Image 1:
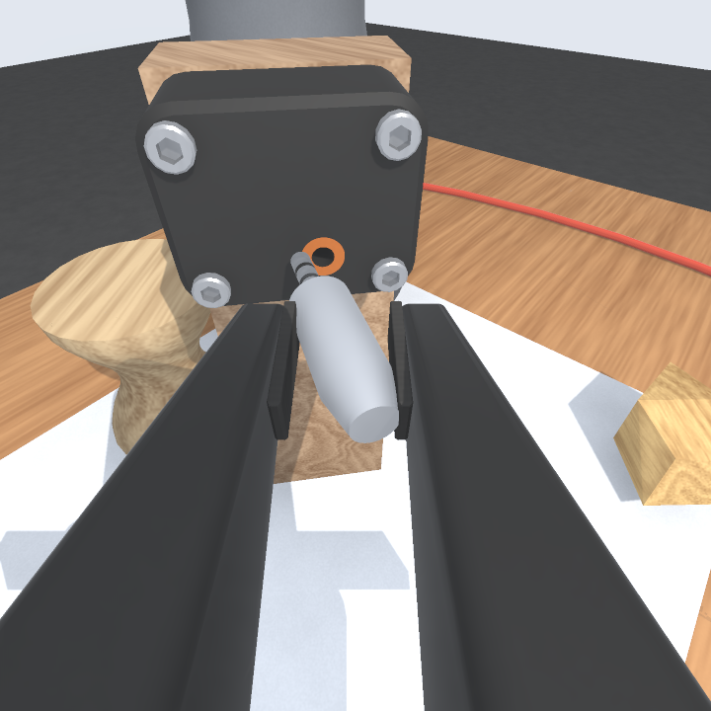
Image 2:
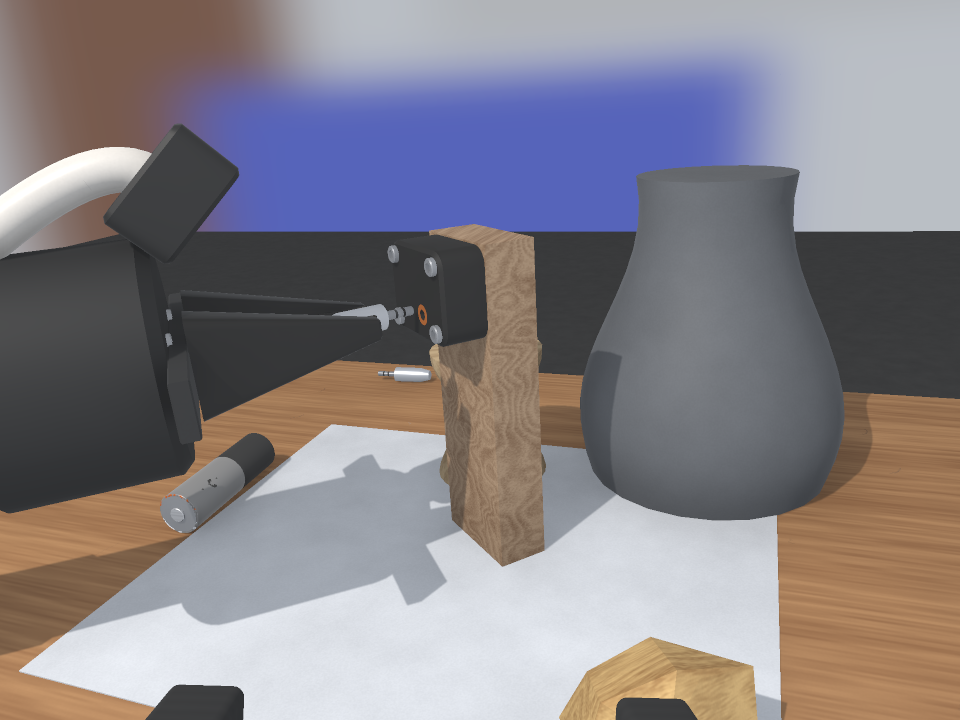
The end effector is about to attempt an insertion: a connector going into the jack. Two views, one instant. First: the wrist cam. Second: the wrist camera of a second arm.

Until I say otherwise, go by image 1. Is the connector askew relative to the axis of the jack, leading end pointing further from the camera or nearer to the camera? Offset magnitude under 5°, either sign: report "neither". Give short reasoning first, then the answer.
If it were straight, the connector would be seen about 32° from end-on
It's seen about 32° from end-on
Its tail end leans 32 - 32 = 0°
Answer: neither

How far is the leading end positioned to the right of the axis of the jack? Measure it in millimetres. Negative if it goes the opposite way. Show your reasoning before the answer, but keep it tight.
Leading end at (299, 259), jack at (323, 257)
Gap along the axis ≈ 2.2 mm
Pushed straight in, it lands at (298, 252)
Its miss has a component of 23.3 px to the left
Scale that way ≈ 5.46 px/mm
Offset = 23.3 / 5.46 = 4.3 mm
Answer: -4.3

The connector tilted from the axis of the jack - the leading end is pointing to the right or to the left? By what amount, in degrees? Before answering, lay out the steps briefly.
Leading end at (299, 259)
30 mm back along its center line: (351, 372)
If it were straight, that would be at (313, 383)
The difference has a component of 39.1 px to the right
At about 7.64 px/mm, that's 39.1 / 7.64 = 5.1 mm
Its tail end leans asin(5.1 / 30) = 10° that way, so its leading end points to the left
Answer: Left, 10°

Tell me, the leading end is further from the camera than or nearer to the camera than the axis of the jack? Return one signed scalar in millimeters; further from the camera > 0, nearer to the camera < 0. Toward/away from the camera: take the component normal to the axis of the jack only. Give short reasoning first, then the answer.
Image 1: leading end at (299, 259), jack at (323, 257)
Image 2: leading end at (412, 310), jack at (422, 314)
Let g be the gap along the axis, d the offset away from image 1's camera, and s the offset to the right in image 1
s ≈ -4.3 mm
In image 1 it looks -0.4 mm out along the axis: 0.53 g + 0.84 d + 0.04 s = -0.4
In image 2 it looks 3.5 mm out along the axis: 0.92 g + 0.09 d - 0.38 s = 3.5
Solving: g = 2.2 mm, d = -1.7 mm
Answer: -1.7
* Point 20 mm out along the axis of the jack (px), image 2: (374, 324)
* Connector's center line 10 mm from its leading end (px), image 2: (390, 315)
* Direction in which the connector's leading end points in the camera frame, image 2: [0.77, -0.22, 0.59]
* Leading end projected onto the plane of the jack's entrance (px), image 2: (417, 309)

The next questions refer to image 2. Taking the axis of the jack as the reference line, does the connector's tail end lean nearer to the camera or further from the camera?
Nearer

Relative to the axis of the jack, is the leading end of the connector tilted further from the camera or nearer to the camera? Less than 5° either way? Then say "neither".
Further
